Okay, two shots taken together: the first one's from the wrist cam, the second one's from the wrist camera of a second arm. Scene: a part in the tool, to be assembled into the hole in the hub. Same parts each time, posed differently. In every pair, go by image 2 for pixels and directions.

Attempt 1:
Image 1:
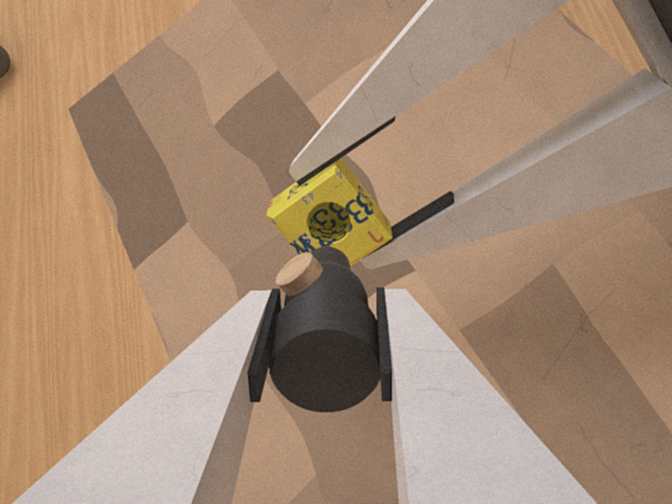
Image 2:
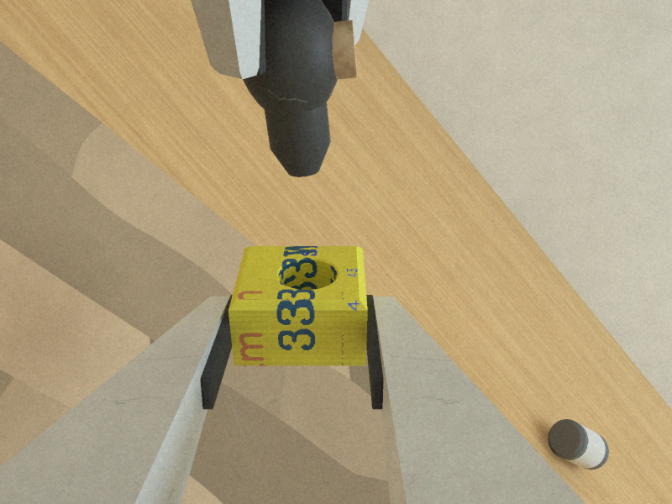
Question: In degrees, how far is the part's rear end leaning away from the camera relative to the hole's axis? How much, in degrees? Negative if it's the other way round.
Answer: 2
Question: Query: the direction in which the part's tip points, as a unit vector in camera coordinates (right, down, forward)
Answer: [0.10, 0.89, 0.45]

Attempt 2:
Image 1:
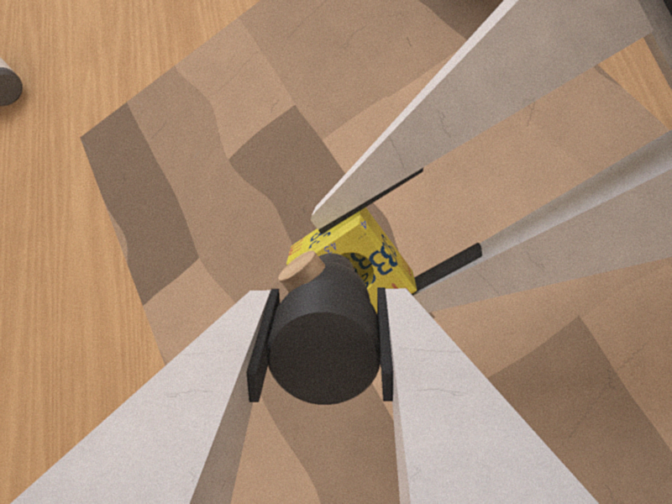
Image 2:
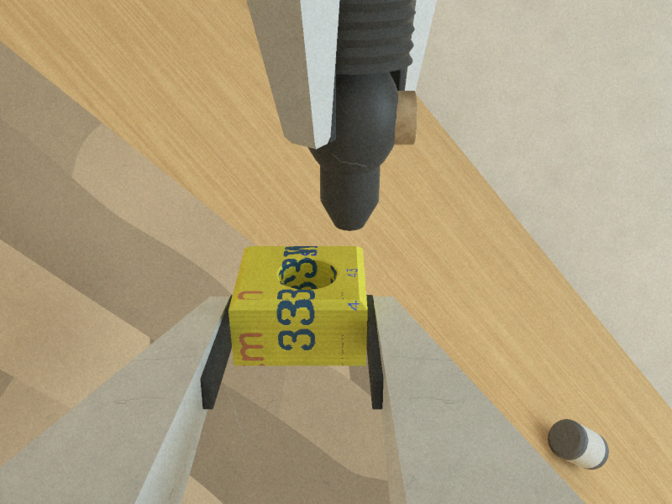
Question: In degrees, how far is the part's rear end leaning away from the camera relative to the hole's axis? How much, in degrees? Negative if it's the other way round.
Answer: 0
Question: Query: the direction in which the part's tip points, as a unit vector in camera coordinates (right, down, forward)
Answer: [0.00, 0.88, 0.48]

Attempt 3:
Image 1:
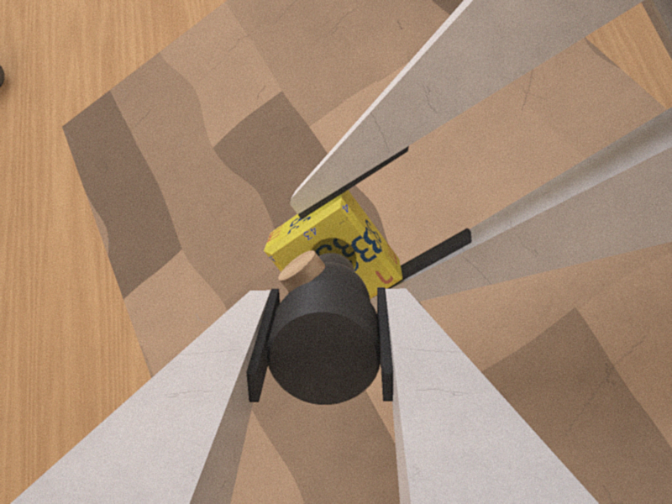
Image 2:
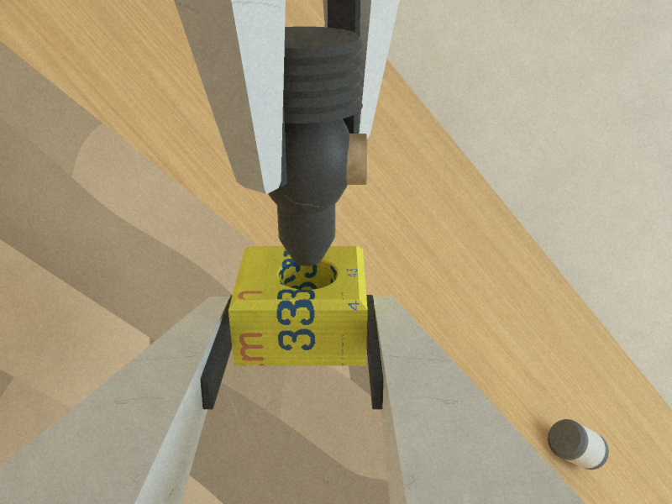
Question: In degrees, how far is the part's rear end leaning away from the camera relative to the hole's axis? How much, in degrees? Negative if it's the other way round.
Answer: 0
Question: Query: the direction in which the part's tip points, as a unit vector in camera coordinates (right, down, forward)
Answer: [0.00, 0.88, 0.48]

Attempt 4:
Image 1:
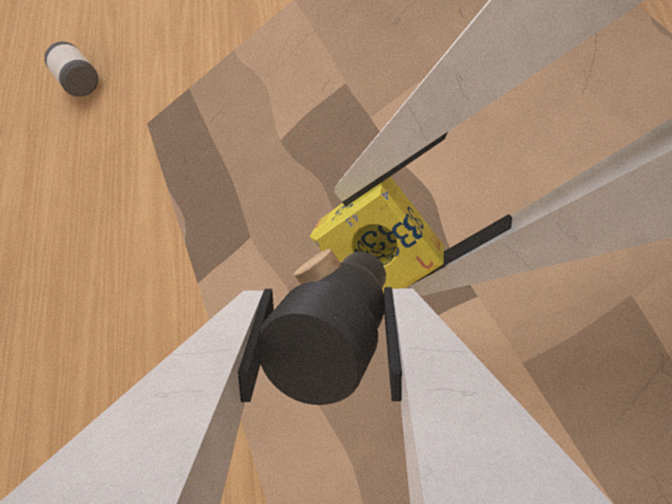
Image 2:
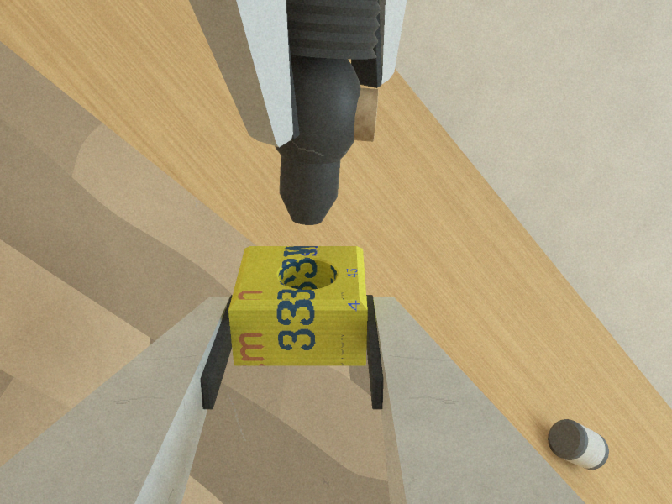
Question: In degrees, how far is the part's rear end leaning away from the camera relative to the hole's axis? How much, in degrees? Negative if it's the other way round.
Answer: 7
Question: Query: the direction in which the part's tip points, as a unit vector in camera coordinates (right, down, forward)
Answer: [-0.08, 0.93, 0.36]
